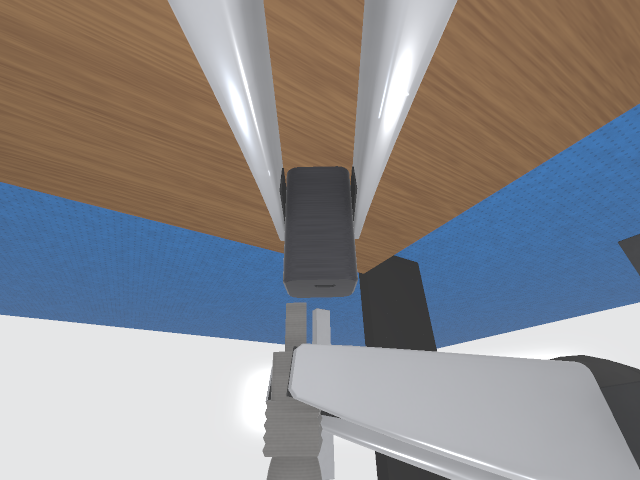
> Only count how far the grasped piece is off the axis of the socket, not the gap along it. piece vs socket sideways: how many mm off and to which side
8.9 mm, left
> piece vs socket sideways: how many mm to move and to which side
8.9 mm, right
